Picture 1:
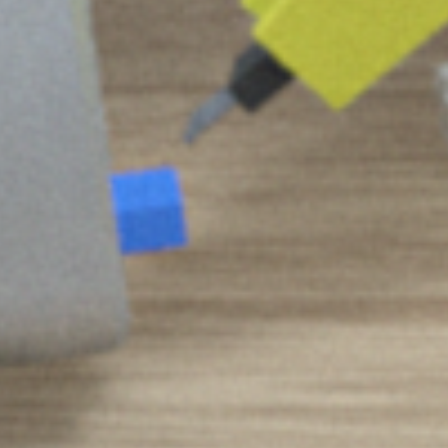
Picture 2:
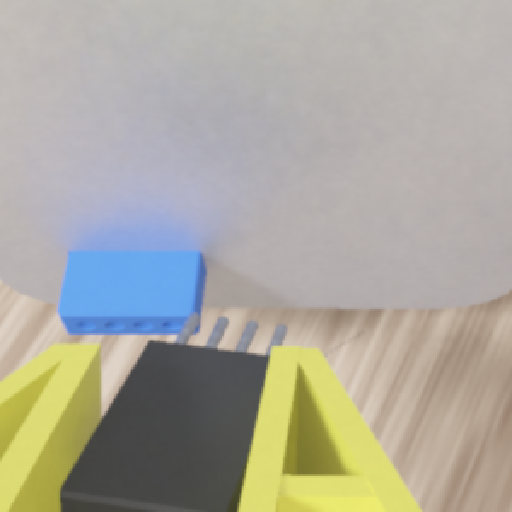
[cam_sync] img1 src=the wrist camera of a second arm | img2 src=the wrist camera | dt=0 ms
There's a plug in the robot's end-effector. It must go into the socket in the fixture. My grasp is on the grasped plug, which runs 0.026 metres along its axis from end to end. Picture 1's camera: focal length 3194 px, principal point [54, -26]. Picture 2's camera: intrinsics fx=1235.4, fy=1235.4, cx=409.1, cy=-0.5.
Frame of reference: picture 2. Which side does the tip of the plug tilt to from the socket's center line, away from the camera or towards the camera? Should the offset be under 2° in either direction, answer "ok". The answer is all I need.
Away

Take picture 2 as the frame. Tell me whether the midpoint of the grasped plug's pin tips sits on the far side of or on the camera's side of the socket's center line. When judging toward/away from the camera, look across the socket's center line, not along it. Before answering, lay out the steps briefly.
Picture 2: tip at [238, 323], socket at [128, 325]
Picture 1: tip at [189, 129], socket at [181, 205]
Let g be the gap along the axis, d the offset away from picture 2's camera, and s the offset to the right in picture 2
s ≈ 9.3 mm
In picture 2 it looks -1.1 mm out along the axis: 0.91 g + 0.42 d - 0.02 s = -1.1
In picture 1 it looks -7.1 mm across the axis (down is positive): 1.0 d - 0.09 s = -7.1
Solving: g = 1.9 mm, d = -6.3 mm
Answer: Camera's side

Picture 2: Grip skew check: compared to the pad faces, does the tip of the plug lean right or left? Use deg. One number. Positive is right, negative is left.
8

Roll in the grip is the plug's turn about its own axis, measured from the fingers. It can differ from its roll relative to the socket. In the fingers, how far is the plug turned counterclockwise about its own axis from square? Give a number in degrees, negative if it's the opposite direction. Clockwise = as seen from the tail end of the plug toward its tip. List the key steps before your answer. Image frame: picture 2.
Across its tip, its midline runs from [189, 317] to [287, 329]
Square in the fingers, that would run from [189, 319] to [287, 328]
So it's rolled about 2° clockwise
Answer: -2

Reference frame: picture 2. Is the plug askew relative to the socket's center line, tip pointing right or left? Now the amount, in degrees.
13° right

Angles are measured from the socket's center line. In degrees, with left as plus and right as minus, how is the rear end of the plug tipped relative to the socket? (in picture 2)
+13°

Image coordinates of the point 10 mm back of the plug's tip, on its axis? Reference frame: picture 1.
[268, 65]

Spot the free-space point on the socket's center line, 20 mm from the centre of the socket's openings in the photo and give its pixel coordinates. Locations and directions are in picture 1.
[395, 176]

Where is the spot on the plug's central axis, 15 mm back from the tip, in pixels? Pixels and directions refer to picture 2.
[187, 429]

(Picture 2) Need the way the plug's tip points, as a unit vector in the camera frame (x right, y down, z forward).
[0.12, -0.27, 0.96]

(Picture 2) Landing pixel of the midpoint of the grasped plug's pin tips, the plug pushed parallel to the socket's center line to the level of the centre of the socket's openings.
[239, 303]

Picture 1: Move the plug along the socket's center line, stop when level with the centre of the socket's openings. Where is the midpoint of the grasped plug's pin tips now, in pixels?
[170, 132]

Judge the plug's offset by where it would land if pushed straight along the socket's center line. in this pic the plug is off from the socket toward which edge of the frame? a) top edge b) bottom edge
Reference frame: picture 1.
a

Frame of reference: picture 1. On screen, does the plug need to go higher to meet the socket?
No

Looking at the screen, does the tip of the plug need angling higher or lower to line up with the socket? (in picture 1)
Higher
